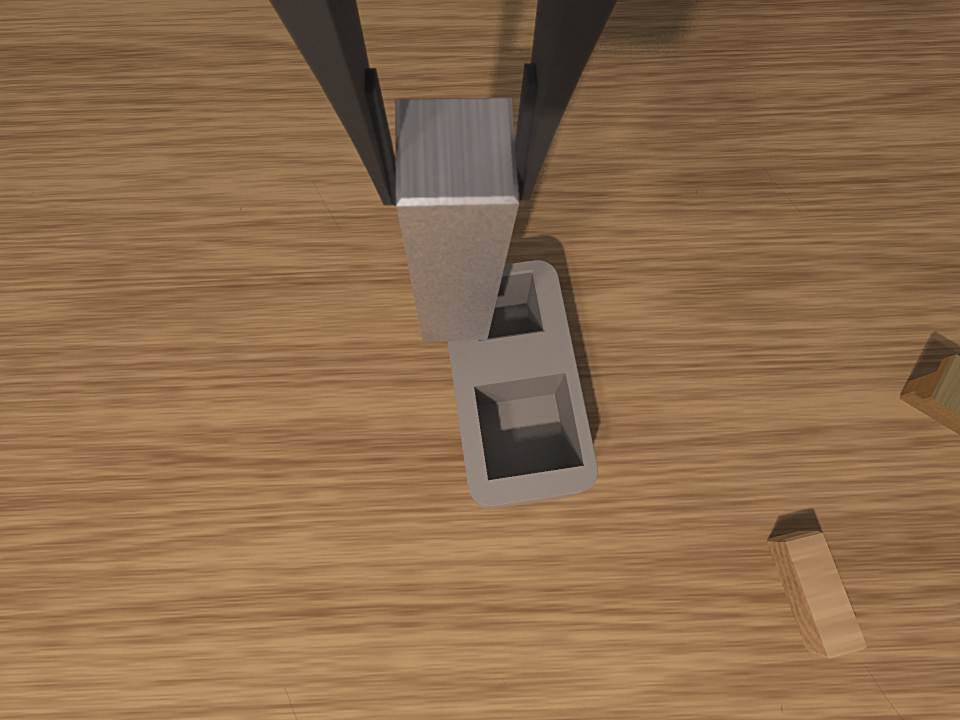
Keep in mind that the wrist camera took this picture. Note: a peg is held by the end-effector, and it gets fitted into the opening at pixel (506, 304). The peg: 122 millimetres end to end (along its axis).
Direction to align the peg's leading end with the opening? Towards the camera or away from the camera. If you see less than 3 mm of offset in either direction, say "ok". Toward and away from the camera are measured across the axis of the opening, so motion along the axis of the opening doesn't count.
Away
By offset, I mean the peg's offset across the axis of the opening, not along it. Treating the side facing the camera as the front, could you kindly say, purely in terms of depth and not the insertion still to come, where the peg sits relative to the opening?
In front of it
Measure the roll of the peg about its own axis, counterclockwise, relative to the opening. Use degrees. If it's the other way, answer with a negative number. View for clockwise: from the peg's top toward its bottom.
-6
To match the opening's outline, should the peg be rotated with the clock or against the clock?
against
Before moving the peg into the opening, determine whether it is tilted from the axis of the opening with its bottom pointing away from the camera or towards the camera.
Away
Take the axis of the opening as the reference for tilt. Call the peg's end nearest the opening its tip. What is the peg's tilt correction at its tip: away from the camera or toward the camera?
The tip needs 4° toward the camera.
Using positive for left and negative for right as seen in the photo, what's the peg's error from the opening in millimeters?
+24.6 mm
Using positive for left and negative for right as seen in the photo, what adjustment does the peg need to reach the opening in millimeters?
-24.6 mm
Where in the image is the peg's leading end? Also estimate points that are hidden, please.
(453, 310)
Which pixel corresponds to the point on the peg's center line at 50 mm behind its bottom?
(454, 267)
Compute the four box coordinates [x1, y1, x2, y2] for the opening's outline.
[470, 271, 543, 338]
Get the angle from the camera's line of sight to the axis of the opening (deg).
22°
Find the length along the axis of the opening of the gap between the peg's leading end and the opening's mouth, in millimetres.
25.0 mm
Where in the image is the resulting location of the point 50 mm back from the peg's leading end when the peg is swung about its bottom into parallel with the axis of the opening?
(446, 259)
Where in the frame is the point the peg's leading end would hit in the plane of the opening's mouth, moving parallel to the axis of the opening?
(456, 330)
